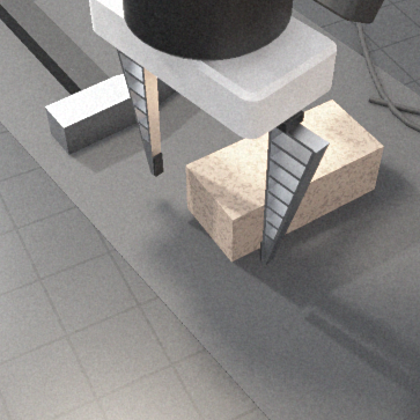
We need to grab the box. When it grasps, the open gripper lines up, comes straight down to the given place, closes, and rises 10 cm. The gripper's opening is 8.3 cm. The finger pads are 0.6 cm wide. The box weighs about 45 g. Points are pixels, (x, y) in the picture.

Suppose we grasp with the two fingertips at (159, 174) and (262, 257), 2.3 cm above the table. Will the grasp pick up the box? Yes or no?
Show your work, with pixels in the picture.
Way in: clear.
The fingers overlap it by 1.3 cm from their tips.
They meet a corner or a slope.
That's too steep for friction to hold.
Answer: No
